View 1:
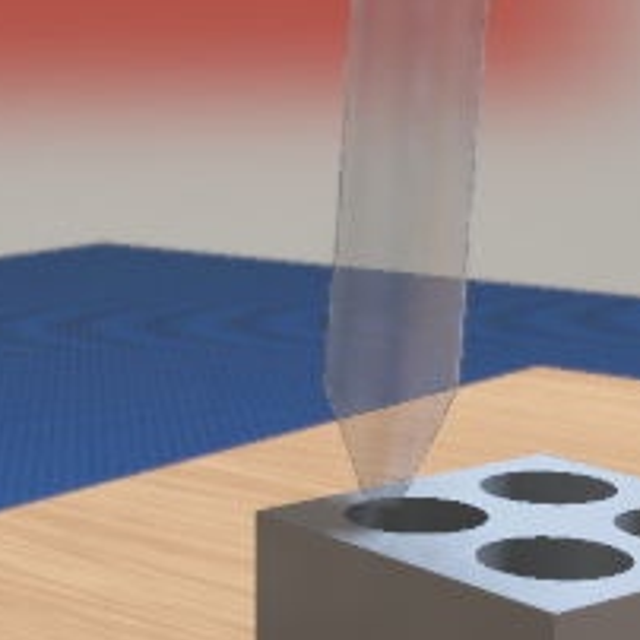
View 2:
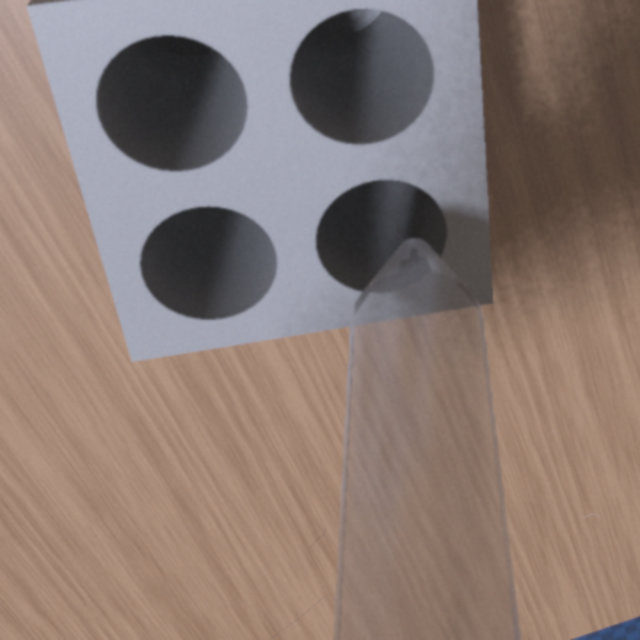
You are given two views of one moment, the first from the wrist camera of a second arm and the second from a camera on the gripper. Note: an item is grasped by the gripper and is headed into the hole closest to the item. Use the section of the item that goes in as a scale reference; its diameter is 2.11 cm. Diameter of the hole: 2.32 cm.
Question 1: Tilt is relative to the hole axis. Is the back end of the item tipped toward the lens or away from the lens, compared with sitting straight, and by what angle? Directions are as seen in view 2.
Away from the lens, 3°

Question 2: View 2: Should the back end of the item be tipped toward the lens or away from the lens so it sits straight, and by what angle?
Toward the lens, 3°

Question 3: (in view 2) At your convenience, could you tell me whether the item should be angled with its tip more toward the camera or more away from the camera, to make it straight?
Away

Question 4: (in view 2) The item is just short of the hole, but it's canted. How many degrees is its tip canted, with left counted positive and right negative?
-9°

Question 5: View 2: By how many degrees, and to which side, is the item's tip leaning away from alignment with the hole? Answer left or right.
9 degrees, right

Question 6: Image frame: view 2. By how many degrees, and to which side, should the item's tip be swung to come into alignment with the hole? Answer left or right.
9 degrees, left

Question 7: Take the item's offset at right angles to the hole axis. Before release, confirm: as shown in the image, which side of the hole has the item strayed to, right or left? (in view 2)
Right

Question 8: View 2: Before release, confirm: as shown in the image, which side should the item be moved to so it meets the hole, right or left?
Left

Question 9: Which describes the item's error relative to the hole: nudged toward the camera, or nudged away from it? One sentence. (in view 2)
It's nudged away from the camera.

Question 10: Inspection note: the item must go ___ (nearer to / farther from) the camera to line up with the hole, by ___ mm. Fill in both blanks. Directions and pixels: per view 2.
Nearer to, 2.9 mm
